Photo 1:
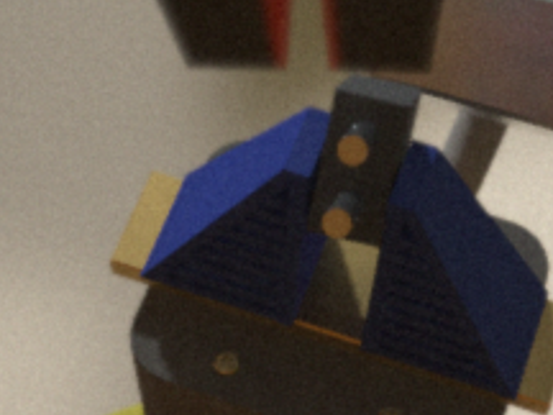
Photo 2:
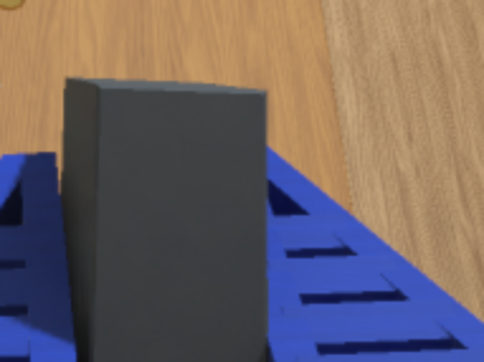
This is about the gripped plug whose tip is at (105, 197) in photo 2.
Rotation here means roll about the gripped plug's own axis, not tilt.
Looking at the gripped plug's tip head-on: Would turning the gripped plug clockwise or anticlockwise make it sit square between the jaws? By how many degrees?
clockwise, 4 degrees
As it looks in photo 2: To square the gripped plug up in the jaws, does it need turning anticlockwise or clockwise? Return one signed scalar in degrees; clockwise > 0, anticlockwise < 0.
-4
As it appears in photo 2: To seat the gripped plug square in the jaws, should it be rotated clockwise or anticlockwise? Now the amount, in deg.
anticlockwise, 4 degrees
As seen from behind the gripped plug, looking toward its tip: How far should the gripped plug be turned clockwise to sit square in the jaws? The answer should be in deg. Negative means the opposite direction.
-4
